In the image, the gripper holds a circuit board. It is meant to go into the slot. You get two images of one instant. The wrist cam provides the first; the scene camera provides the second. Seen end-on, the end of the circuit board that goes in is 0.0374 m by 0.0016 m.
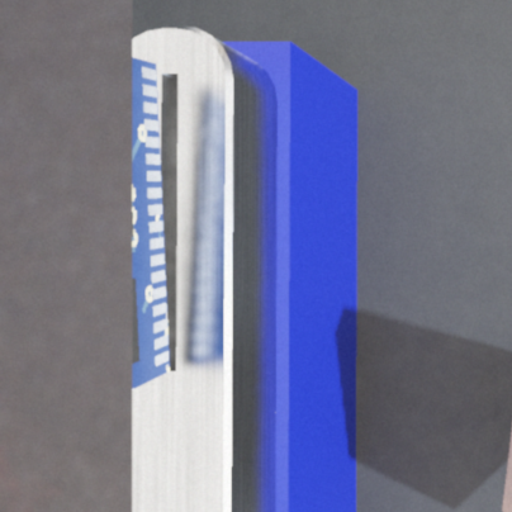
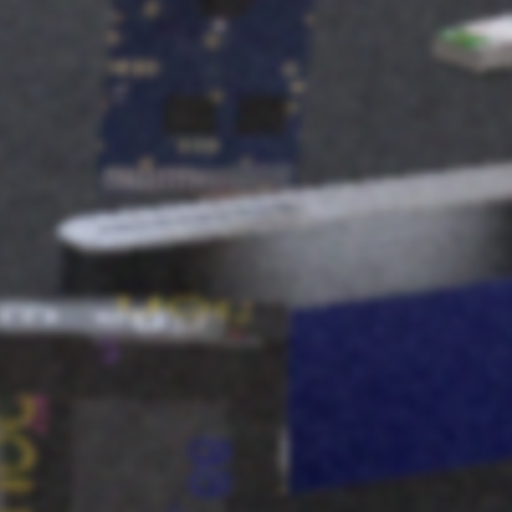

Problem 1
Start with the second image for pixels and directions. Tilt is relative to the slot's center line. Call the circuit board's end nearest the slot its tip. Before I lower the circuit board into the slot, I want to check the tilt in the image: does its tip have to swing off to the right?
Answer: Yes
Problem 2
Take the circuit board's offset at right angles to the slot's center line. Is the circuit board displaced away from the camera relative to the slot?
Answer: Yes
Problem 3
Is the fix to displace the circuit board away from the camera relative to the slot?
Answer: No
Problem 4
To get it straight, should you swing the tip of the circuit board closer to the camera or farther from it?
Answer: farther
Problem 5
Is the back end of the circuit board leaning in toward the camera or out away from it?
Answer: away
